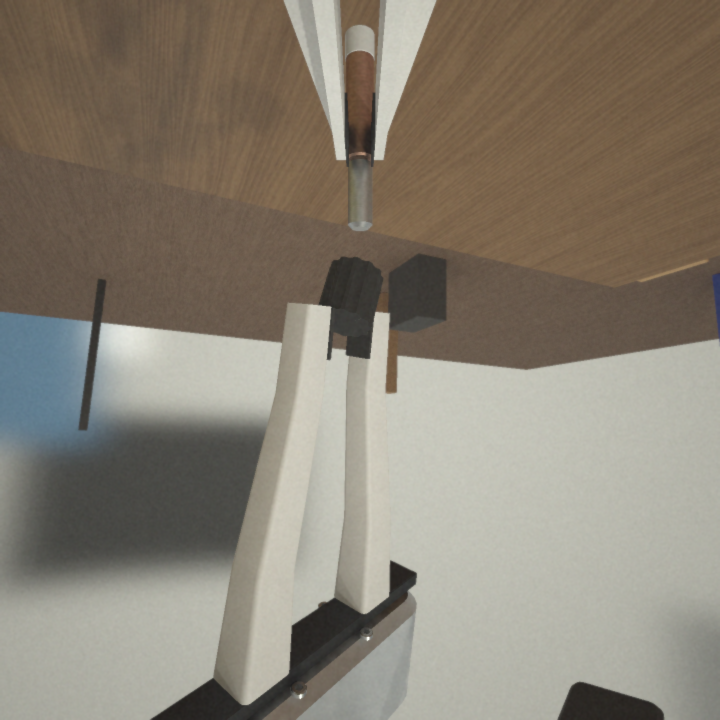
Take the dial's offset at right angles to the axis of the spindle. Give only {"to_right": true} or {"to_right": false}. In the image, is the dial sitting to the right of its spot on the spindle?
{"to_right": false}

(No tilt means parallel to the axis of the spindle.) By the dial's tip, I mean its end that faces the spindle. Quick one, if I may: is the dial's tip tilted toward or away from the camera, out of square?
Away

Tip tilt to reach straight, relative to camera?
24° toward the camera.

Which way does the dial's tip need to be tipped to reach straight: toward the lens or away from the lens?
Toward the lens, by 24°.

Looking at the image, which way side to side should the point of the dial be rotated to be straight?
Left
